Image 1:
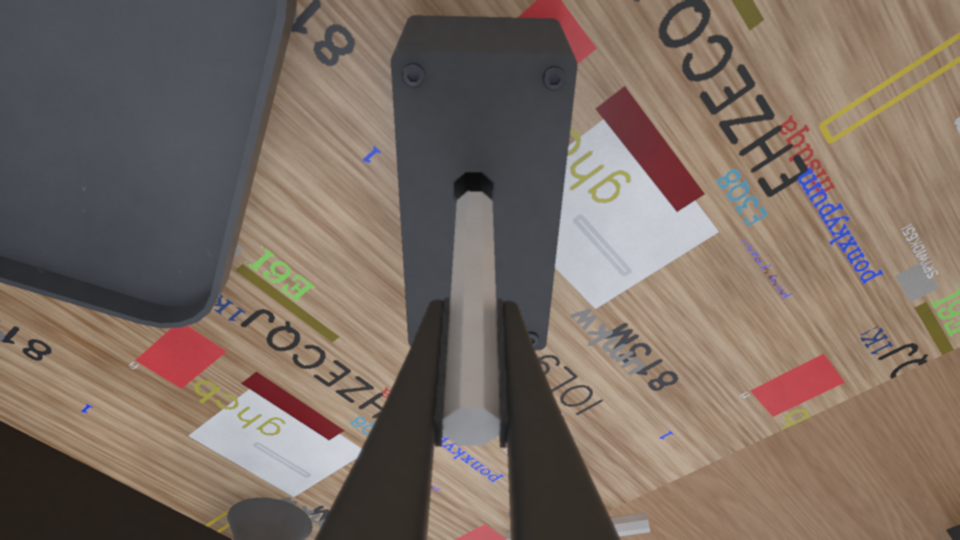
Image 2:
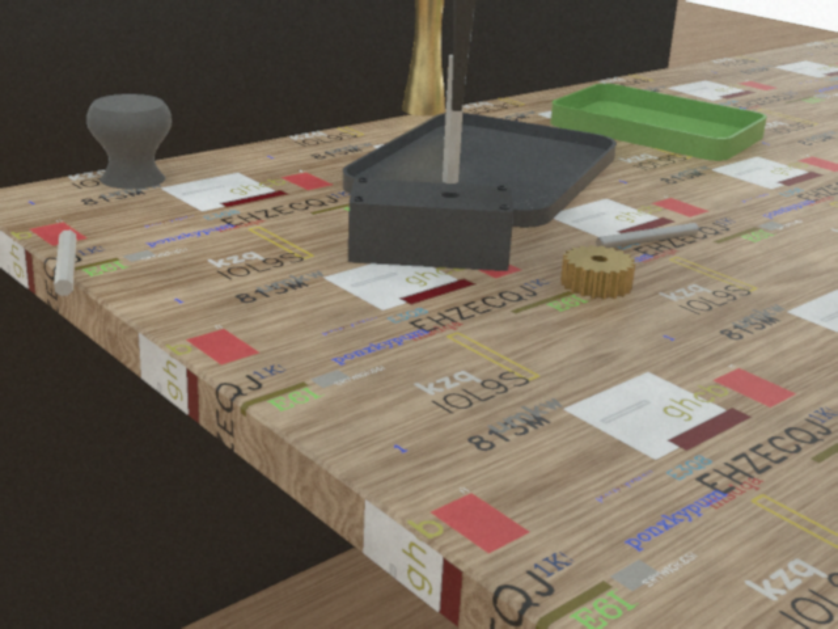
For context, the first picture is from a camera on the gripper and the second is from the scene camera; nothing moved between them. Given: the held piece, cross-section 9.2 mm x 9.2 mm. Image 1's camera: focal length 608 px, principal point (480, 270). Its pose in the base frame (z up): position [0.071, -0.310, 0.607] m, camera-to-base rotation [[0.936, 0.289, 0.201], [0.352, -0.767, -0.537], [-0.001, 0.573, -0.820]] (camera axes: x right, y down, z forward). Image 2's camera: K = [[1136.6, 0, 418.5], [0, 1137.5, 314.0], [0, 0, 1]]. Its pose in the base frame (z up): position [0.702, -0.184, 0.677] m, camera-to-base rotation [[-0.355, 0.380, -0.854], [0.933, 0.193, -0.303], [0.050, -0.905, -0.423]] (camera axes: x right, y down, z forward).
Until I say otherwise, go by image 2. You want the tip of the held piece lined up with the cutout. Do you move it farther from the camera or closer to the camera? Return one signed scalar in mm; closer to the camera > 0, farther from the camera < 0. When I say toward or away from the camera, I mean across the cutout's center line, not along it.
0

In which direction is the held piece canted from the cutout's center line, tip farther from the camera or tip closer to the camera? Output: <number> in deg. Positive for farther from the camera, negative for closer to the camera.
0
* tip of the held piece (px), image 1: (474, 207)
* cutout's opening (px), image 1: (473, 190)
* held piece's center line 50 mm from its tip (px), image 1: (472, 335)
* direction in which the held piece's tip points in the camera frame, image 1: [0.00, -0.58, 0.82]
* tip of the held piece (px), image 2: (450, 180)
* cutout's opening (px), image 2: (450, 194)
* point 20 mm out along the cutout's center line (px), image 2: (452, 161)
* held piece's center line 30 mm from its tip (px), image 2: (453, 130)
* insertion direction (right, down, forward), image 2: [-0.05, 0.90, 0.42]
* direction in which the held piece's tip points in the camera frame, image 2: [-0.05, 0.90, 0.42]
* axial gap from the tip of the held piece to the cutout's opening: 9 mm
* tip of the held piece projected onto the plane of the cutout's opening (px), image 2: (449, 194)
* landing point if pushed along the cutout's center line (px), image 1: (474, 192)
